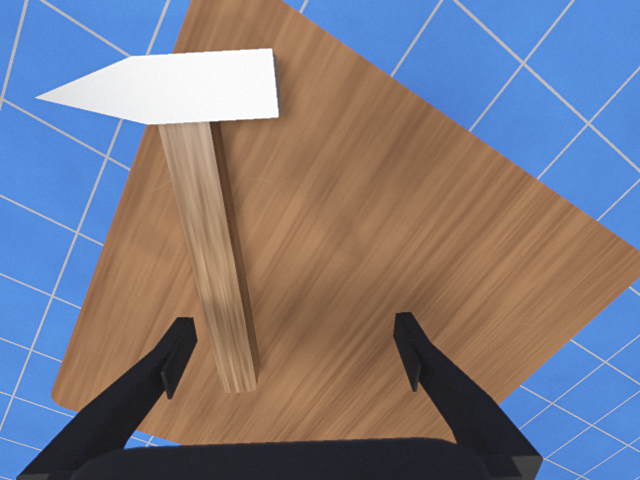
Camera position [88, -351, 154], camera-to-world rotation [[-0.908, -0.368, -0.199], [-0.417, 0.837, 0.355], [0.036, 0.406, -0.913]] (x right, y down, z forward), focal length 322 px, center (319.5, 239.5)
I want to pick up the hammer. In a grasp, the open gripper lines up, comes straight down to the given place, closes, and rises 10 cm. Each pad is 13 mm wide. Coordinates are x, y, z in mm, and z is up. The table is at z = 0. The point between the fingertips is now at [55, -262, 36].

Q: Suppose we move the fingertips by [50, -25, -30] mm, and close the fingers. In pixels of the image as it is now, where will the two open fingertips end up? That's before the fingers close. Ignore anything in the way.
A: [125, 214] and [314, 212]

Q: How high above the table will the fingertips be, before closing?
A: 6 mm

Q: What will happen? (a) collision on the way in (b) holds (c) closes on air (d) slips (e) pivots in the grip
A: b
